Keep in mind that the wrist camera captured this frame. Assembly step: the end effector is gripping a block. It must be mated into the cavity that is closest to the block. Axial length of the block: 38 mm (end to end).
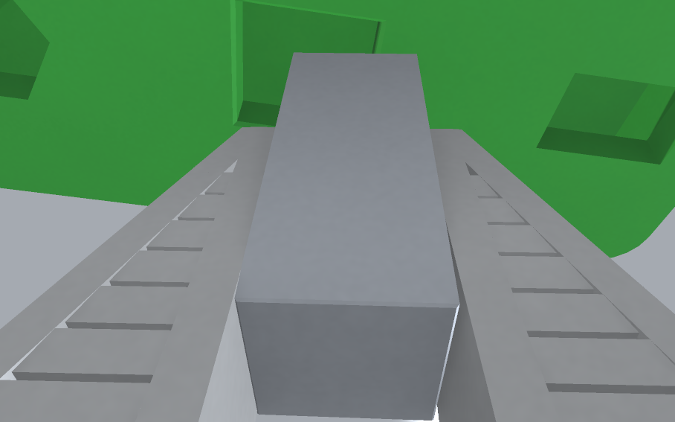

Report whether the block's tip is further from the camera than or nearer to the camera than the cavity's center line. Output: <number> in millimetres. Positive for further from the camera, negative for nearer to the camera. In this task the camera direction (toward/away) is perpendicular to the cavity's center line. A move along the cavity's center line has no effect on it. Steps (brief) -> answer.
Tip at (354, 107), cavity at (303, 77)
Gap along the axis ≈ 12.1 mm
Pushed straight in, it lands at (356, 58)
Its miss has a component of 25.9 px nearer to the camera
Scale that way ≈ 6.13 px/mm
Offset = 25.9 / 6.13 = 4.2 mm
Final answer: -4.2

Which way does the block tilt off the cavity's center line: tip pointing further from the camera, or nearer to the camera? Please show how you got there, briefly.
If it were straight, the block would be seen about 35° from end-on
It's seen about 29° from end-on
Its back end leans 35 - 29 = 6° nearer to the camera, so its tip points further from the camera
Final answer: further

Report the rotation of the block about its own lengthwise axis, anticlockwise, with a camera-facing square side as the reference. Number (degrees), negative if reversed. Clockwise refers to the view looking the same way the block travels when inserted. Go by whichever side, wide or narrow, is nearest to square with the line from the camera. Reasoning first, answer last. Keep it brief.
Across its tip, its midline runs from (297, 106) to (411, 108)
Square to the camera, that would run from (297, 106) to (411, 109)
So it's rolled about 1° anticlockwise
Final answer: +1

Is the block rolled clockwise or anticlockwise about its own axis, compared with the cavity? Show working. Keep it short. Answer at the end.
Across its tip, its midline runs from (297, 106) to (411, 108)
Matched to the cavity, that would run from (297, 99) to (410, 115)
So it's rolled about 8° anticlockwise
Final answer: anticlockwise

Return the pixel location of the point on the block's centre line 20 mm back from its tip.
(350, 207)

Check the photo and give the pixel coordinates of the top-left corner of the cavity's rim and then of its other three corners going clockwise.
(234, 2), (382, 23), (358, 139), (236, 123)

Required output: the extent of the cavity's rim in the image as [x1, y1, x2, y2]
[234, 2, 382, 139]

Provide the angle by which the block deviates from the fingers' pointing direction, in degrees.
3

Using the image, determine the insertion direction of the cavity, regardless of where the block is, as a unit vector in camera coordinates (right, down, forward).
[0.05, -0.73, 0.68]

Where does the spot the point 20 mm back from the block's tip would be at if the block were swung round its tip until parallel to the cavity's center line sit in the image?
(348, 222)

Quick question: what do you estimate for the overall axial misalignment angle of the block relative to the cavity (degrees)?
6
